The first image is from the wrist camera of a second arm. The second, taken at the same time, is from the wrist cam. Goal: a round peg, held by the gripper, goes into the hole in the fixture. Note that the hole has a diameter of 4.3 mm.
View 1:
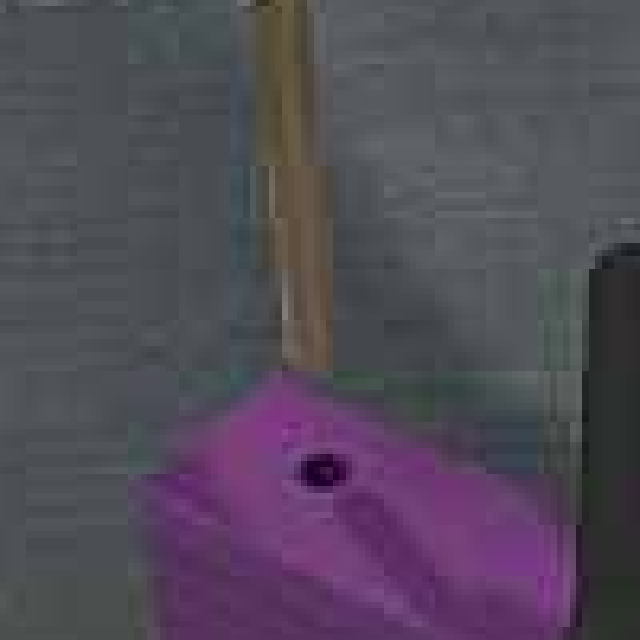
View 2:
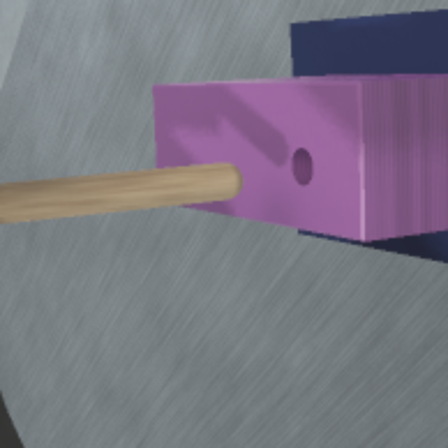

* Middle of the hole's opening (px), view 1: (324, 471)
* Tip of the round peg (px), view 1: (315, 372)
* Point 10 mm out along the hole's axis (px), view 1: (314, 368)
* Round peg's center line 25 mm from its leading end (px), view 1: (288, 89)
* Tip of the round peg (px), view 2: (240, 179)
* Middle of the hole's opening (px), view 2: (302, 166)
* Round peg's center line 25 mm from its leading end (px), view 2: (31, 200)
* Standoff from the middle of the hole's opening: 8.9 mm
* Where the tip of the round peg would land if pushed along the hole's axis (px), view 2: (305, 173)
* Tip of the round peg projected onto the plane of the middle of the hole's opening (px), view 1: (324, 464)
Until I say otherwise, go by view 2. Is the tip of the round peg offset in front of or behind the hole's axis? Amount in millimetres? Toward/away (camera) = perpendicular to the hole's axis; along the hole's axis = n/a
In front, 0.5 mm
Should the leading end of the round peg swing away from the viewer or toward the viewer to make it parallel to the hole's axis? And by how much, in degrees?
0°
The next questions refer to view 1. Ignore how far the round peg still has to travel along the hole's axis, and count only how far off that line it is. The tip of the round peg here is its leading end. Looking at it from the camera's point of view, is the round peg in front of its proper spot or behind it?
behind
